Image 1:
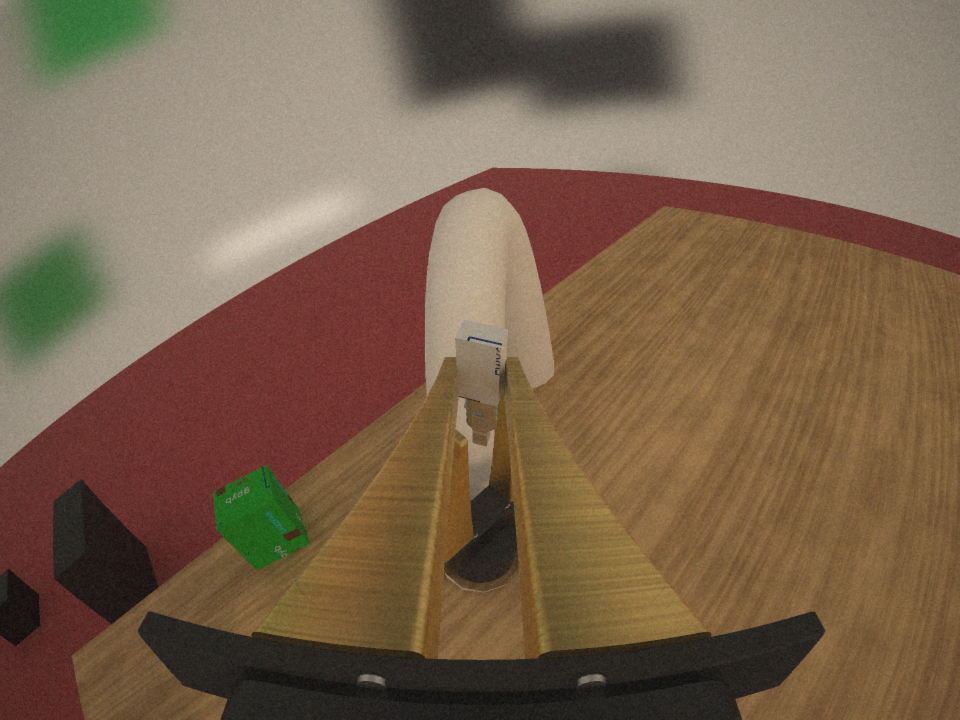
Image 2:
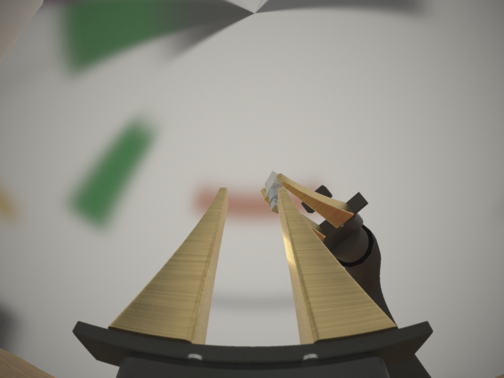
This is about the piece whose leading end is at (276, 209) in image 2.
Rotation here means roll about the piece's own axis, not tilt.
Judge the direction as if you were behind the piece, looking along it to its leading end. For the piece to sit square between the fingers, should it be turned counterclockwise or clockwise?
counterclockwise
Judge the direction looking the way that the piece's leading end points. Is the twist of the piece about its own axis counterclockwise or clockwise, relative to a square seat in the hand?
clockwise
